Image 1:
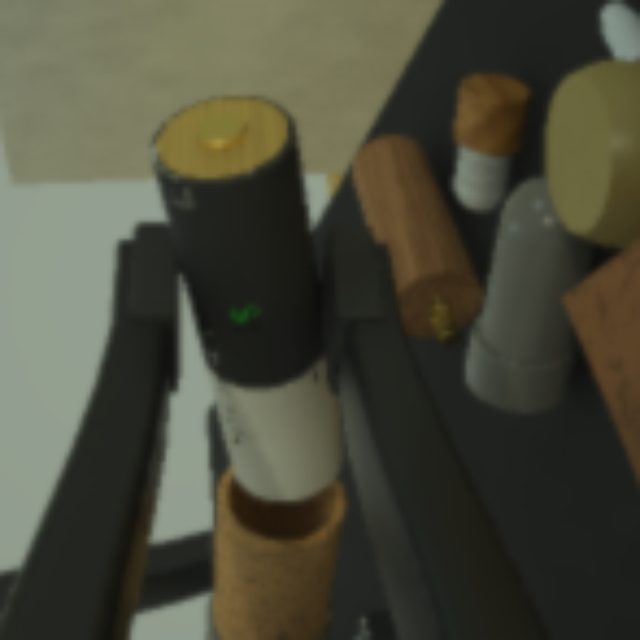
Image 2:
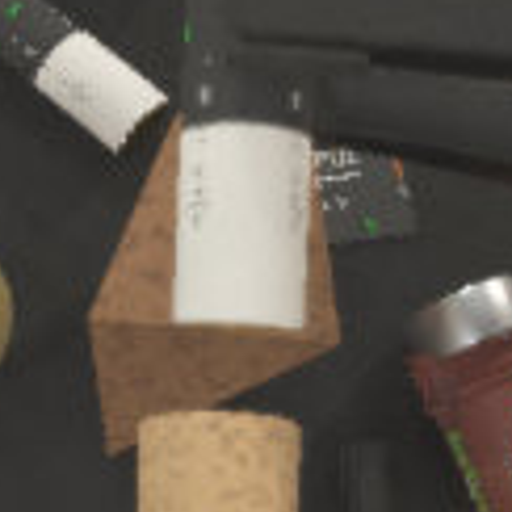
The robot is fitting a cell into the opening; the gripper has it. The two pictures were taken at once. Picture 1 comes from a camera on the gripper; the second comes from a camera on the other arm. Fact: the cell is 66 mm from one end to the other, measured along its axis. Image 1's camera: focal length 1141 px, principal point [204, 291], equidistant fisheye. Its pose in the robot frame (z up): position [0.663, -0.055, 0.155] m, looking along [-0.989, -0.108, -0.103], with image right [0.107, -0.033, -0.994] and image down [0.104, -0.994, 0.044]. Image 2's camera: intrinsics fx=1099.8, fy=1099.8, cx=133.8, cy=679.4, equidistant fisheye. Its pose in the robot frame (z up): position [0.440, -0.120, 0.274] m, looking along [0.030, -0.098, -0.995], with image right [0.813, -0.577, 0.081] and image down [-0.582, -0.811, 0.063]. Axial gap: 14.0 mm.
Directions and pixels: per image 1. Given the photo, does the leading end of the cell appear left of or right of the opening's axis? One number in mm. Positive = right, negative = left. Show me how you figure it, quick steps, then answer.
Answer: Tip at [288, 456], opening at [282, 496]
Gap along the axis ≈ 14.0 mm
Pushed straight in, it lands at [282, 508]
Its miss has a component of 2.0 px right
Scale that way ≈ 5.78 px/mm
Offset = 2.0 / 5.78 = 0.3 mm
Final answer: 0.3
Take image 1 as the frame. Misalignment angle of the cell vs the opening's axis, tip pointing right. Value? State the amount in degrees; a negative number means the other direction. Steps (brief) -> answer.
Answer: Tip at [288, 456]
50 mm back along its center line: [241, 226]
If it were straight, that would be at [311, 216]
The difference has a component of 69.1 px left
At about 7.58 px/mm, that's 69.1 / 7.58 = 9.1 mm
Its back end leans asin(9.1 / 50) = 10° that way, so its tip points right
Final answer: 10
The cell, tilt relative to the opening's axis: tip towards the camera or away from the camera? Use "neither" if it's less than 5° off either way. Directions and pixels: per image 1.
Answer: neither
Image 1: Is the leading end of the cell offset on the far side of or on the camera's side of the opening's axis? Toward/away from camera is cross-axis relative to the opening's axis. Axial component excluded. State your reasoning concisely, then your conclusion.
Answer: Image 1: tip at [288, 456], opening at [282, 496]
Image 2: tip at [238, 327], opening at [219, 424]
Let g be the gap along the axis, d the offset away from image 1's camera, and s the offset to the right in image 1
s ≈ 0.3 mm
In image 1 it looks 6.6 mm out along the axis: 0.61 g + 0.8 d = 6.6
In image 2 it looks 13.9 mm out along the axis: 0.99 g - 0.01 d - 0.15 s = 13.9
Solving: g = 14.1 mm, d = -2.5 mm
Final answer: Camera's side
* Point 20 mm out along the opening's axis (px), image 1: [289, 421]
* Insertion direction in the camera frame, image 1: [-0.01, 0.74, 0.68]
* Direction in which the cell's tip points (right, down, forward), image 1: [0.18, 0.71, 0.68]
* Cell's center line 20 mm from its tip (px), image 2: [243, 190]
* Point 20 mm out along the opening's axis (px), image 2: [221, 286]
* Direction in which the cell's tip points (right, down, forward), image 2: [-0.04, 0.96, 0.27]
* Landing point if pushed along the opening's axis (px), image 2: [236, 424]
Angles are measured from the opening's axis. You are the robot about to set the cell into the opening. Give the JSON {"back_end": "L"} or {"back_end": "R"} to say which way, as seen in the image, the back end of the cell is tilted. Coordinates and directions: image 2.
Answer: {"back_end": "R"}
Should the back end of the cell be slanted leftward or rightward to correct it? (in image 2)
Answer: It should be slanted leftward.
